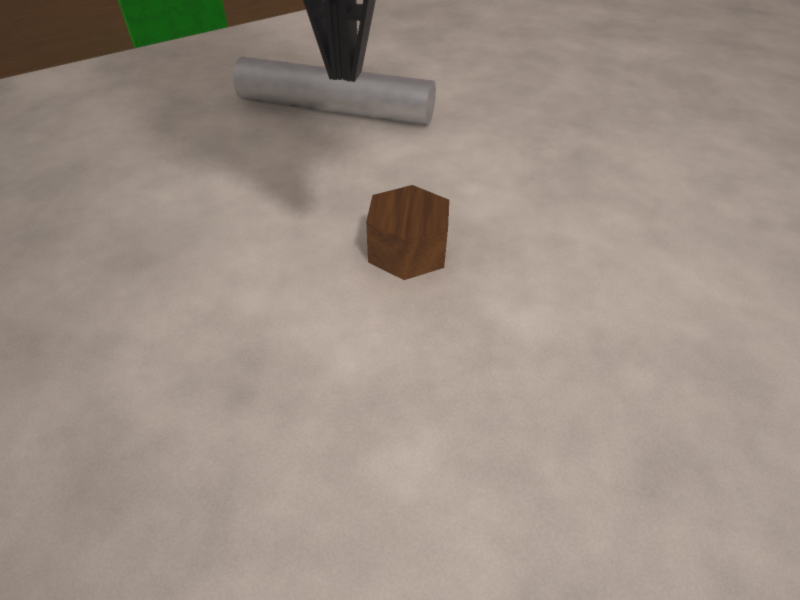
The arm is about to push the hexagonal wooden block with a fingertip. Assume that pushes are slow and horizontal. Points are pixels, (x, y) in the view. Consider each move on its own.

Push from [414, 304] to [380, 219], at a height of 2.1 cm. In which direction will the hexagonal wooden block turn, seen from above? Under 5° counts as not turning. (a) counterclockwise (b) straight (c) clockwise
c

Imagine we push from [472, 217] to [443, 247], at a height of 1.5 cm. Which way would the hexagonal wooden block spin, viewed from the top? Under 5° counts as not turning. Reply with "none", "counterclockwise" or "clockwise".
clockwise

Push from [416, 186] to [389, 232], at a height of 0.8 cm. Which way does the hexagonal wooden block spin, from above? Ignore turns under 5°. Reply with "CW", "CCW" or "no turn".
CCW

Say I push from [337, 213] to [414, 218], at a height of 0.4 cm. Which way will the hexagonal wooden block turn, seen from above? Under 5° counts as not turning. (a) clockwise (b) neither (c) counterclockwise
a

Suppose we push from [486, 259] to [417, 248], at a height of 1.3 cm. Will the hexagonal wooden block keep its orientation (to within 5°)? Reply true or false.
false
